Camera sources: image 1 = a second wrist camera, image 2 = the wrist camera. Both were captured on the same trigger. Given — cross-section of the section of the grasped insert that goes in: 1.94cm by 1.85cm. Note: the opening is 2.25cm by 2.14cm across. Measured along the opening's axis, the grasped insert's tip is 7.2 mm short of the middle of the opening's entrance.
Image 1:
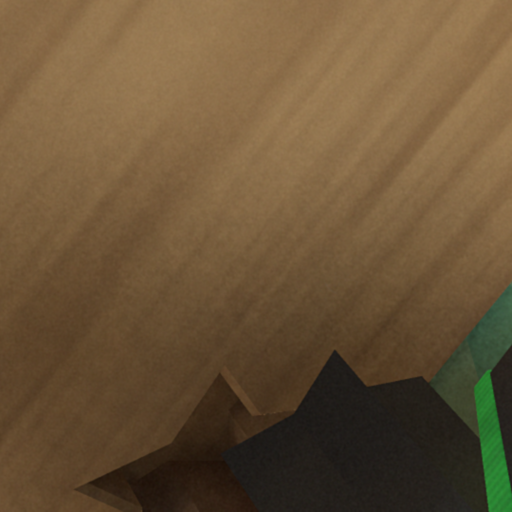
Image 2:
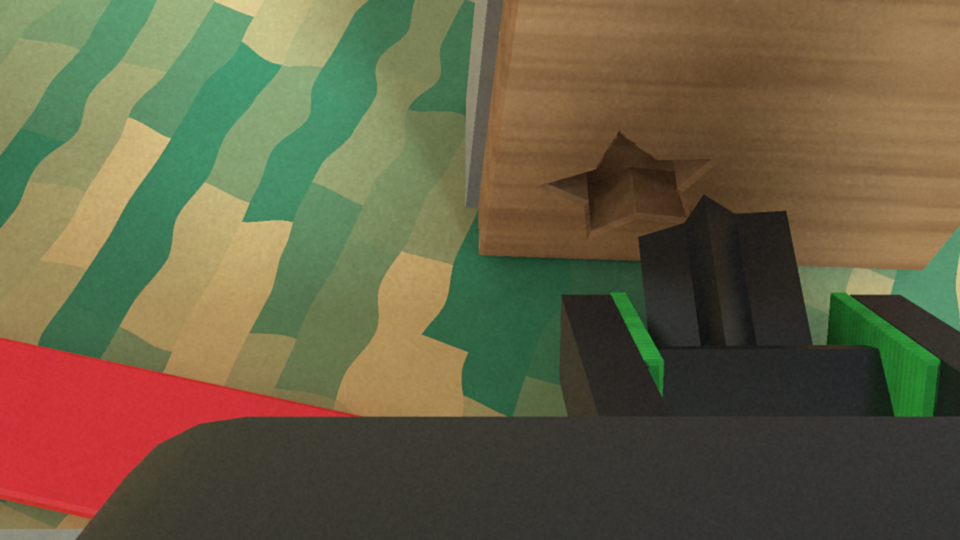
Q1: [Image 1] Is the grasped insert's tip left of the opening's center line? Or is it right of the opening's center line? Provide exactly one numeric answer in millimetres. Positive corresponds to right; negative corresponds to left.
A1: +9.6
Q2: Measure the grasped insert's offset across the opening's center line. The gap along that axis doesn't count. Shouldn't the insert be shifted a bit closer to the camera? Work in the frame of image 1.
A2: No
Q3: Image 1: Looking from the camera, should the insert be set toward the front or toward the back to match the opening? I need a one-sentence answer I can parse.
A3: It should be set toward the back.
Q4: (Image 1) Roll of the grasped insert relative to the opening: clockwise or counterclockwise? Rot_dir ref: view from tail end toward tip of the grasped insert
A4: Counterclockwise
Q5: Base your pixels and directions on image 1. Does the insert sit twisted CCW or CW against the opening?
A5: It sits twisted 4.2° CCW.
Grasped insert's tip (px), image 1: (324, 438)
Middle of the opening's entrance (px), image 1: (212, 475)
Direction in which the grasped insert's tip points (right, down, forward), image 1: [-0.58, -0.54, 0.61]
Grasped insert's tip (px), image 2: (713, 236)
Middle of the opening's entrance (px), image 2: (631, 190)
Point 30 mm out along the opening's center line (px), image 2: (651, 388)
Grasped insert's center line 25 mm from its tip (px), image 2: (739, 407)
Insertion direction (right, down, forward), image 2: [-0.01, -0.85, 0.53]
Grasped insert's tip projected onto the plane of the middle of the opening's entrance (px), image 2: (707, 193)
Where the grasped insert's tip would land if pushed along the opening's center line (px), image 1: (283, 385)
